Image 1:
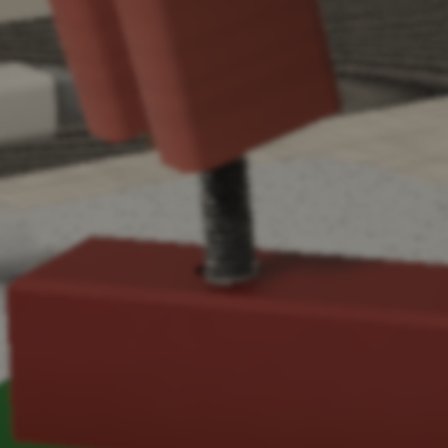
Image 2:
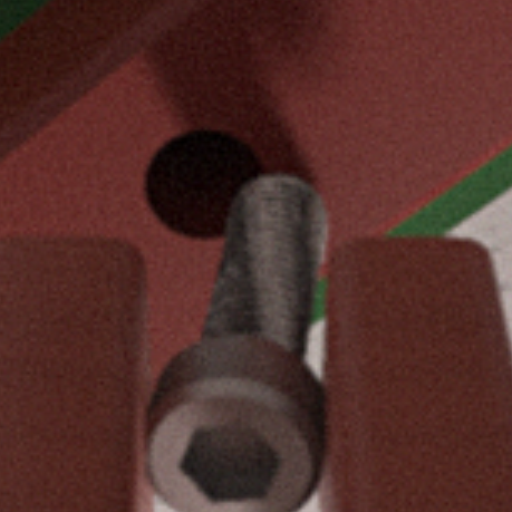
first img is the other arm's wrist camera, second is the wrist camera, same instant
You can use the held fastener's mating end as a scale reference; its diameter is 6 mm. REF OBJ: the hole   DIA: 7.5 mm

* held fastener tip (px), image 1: (232, 278)
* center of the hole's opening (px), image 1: (228, 269)
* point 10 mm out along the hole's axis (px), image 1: (225, 181)
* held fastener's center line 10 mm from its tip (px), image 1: (224, 187)
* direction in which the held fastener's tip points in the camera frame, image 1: [0.07, 0.99, 0.15]
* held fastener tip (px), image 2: (279, 216)
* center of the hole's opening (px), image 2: (205, 185)
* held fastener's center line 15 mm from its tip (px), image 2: (254, 345)
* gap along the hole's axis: 0.05 cm
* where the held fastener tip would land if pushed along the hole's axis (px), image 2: (279, 212)
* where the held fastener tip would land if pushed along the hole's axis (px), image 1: (232, 282)
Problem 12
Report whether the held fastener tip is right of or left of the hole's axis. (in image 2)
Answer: right
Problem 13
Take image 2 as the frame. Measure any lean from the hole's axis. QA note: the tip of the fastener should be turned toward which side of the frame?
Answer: Left
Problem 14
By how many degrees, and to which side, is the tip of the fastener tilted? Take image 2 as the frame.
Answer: 6.6° to the right
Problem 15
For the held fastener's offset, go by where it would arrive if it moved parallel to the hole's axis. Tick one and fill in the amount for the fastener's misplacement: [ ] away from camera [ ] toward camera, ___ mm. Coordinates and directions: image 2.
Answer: Away from camera, 1.9 mm
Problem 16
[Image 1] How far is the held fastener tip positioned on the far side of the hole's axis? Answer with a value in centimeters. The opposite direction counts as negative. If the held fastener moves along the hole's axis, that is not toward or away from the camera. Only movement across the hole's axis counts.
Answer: -0.49
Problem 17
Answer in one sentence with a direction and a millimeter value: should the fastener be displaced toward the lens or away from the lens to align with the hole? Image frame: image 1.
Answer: It should be displaced 4.9 mm away from the lens.
